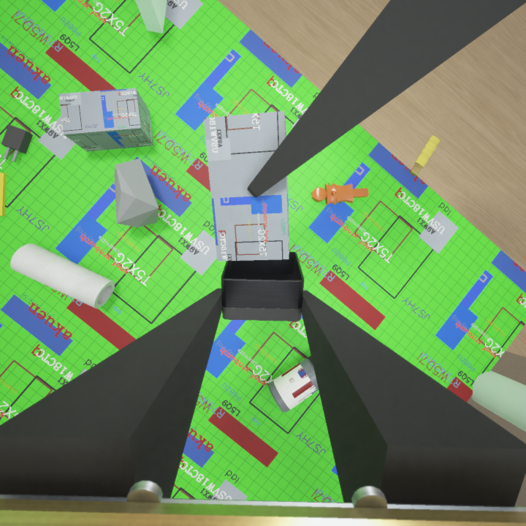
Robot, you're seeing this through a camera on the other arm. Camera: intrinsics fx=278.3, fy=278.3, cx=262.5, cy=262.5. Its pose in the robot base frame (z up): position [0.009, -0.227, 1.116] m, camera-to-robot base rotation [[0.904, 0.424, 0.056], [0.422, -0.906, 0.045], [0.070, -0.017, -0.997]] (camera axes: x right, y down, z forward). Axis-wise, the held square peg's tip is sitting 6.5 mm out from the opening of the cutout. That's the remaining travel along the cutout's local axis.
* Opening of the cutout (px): (262, 263)
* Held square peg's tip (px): (257, 252)
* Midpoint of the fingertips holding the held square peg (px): (254, 187)
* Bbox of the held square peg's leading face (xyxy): [217, 245, 289, 261]
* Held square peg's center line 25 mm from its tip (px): (254, 207)
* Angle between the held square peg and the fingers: 50 deg
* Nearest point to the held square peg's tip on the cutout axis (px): (263, 253)
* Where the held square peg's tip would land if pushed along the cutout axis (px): (256, 263)
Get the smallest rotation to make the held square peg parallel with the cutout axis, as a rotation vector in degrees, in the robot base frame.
[7, 5, -3]
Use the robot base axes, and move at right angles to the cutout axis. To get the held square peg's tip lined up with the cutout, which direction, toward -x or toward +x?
+x
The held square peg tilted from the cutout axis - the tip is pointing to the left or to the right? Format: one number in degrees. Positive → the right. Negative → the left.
4
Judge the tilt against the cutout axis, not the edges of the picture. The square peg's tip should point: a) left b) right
a
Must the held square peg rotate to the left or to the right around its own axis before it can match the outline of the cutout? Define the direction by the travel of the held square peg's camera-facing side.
Right
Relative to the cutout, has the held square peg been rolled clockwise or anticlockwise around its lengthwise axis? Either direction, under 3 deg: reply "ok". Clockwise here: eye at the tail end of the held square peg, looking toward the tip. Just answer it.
Clockwise
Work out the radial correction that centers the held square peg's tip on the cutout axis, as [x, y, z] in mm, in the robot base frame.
[3.3, 1.1, 0.9]
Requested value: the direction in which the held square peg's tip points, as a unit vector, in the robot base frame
[0.47, -0.84, -0.26]
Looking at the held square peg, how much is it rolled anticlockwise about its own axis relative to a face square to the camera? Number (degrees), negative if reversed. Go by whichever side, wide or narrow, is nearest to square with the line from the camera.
-8
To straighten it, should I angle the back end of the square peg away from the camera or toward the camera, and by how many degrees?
Toward the camera, 8 degrees
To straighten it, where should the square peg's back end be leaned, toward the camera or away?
It should be leaned toward the camera.
